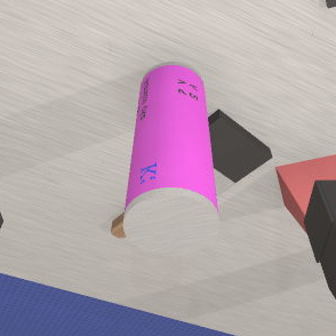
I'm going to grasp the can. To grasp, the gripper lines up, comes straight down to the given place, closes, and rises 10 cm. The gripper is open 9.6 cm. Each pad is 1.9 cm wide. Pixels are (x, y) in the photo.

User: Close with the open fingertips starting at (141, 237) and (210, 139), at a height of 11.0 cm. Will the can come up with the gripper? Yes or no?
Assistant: Yes
